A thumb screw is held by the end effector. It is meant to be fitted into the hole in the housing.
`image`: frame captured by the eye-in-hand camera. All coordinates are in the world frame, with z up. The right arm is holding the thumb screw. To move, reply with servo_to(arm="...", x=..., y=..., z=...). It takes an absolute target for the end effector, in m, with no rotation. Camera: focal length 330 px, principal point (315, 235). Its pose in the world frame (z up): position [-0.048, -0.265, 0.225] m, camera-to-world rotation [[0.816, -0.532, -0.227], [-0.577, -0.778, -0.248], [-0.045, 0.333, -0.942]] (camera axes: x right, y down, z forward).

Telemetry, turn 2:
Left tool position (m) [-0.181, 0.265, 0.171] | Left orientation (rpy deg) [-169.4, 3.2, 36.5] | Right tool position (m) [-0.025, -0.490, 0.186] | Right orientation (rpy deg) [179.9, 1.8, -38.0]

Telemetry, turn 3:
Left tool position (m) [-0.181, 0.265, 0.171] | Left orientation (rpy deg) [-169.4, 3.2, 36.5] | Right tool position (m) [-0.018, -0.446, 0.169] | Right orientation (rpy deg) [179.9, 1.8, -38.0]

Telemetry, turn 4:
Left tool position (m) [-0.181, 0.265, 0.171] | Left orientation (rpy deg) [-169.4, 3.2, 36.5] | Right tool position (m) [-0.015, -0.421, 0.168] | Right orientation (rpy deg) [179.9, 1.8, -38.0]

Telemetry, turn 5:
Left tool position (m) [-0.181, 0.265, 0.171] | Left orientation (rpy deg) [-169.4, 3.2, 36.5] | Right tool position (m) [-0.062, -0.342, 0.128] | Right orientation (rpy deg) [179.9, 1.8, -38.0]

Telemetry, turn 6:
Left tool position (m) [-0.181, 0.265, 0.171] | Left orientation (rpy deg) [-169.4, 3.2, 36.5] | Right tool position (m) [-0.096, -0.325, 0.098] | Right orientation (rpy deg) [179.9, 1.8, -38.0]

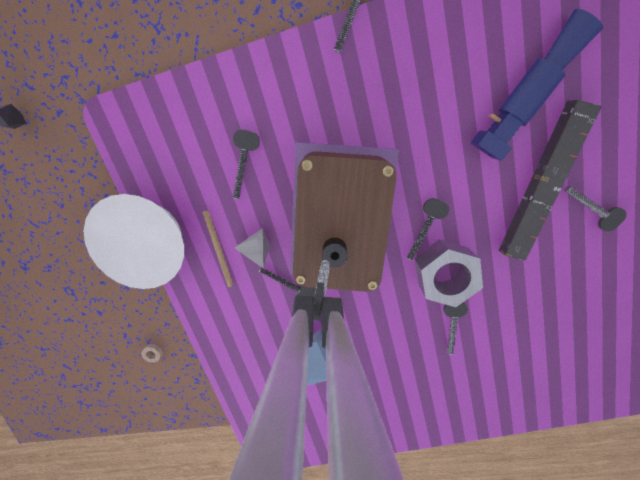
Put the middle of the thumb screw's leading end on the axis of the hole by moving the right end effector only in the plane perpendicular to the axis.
servo_to(arm="right", x=-0.092, y=-0.328, z=0.098)
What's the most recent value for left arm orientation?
[-169.4, 3.2, 36.5]
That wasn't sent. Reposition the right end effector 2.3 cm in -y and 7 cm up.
servo_to(arm="right", x=-0.096, y=-0.348, z=0.168)
